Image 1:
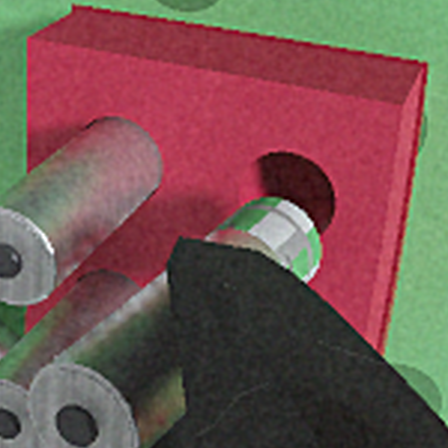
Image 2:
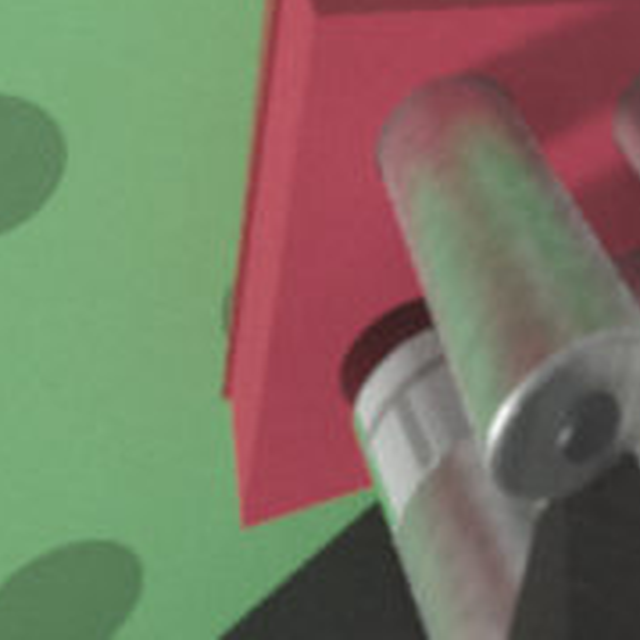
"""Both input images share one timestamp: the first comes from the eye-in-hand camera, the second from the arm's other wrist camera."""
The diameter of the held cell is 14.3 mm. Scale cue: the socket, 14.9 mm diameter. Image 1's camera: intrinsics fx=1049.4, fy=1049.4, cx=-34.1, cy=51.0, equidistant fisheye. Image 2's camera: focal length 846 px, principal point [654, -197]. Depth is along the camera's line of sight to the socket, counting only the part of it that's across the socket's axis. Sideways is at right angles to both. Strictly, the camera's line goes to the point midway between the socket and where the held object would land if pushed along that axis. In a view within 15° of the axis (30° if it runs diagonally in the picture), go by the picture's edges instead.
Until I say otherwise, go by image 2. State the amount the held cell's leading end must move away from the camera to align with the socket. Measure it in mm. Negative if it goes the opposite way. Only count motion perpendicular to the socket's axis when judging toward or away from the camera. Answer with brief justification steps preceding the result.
Image 2: tip at [423, 380], socket at [409, 354]
Image 1: tip at [275, 243], socket at [286, 198]
Let g be the gap along the axis, d the offset away from image 2's camera, and s the offset to the right in image 2
s ≈ 0.6 mm
In image 2 it looks 2.8 mm out along the axis: 0.76 g + 0.65 d = 2.8
In image 1 it looks 6.0 mm out along the axis: 0.5 g - 0.6 d + 0.63 s = 6.0
Solving: g = 6.8 mm, d = -3.7 mm
=> 3.7
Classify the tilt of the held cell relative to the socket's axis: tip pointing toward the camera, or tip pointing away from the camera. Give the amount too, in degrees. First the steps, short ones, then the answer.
If it were straight, the held cell would be seen about 51° from end-on
It's seen about 55° from end-on
Its rear end leans 55 - 51 = 4° away from the camera, so its tip points toward the camera
=> 4° toward
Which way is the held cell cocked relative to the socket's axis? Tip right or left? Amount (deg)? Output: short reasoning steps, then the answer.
Tip at [423, 380]
20 mm back along its center line: [510, 573]
If it were straight, that would be at [486, 581]
The difference has a component of 26.5 px right
At about 13.65 px/mm, that's 26.5 / 13.65 = 1.9 mm
Its rear end leans asin(1.9 / 20) = 5° that way, so its tip points left
=> 5° left
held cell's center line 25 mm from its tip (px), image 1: [193, 321]
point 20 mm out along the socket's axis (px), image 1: [242, 261]
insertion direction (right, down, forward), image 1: [0.54, -0.29, 0.79]
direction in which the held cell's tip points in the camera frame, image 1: [0.63, -0.24, 0.74]
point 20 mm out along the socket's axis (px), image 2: [463, 531]
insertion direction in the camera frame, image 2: [-0.49, -0.27, 0.83]
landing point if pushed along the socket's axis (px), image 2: [407, 328]
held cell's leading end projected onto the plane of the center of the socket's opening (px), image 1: [289, 222]
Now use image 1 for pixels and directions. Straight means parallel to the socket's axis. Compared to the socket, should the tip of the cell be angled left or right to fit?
Left.
